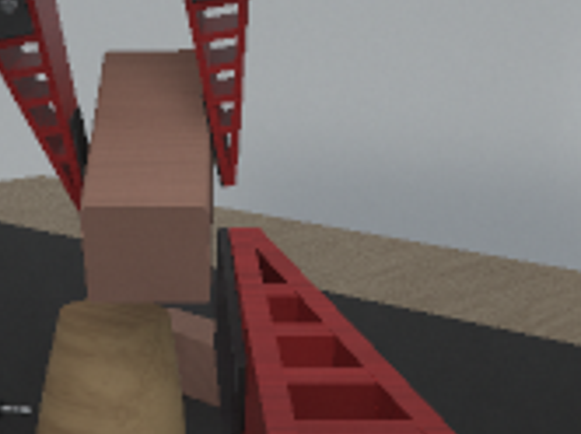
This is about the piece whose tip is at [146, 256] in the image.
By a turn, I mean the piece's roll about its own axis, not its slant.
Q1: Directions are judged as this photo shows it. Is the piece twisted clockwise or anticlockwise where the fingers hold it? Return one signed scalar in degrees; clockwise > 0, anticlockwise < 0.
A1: +10

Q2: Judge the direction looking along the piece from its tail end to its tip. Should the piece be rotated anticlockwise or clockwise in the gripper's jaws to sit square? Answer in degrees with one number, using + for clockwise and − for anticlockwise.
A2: +10

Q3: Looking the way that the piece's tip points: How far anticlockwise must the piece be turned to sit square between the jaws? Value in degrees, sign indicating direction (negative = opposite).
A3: -10
